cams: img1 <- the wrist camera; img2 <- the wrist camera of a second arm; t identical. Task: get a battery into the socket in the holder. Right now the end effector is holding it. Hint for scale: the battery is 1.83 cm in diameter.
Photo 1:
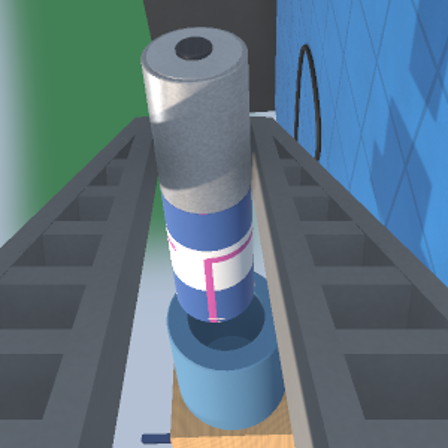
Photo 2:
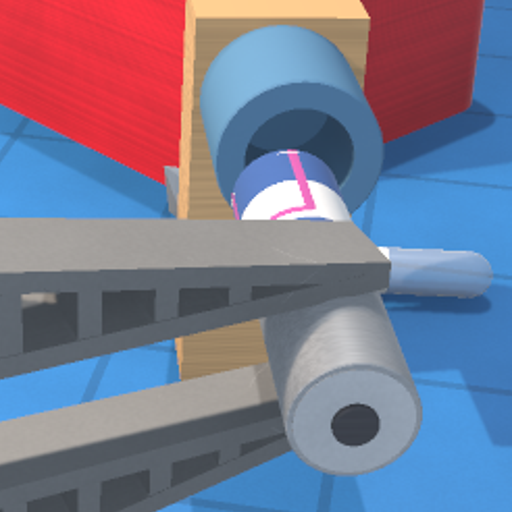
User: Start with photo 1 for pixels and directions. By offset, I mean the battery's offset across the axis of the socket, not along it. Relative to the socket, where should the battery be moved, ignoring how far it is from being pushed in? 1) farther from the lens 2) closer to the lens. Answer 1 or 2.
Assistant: 1
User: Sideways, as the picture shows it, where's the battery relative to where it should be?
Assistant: Too far left
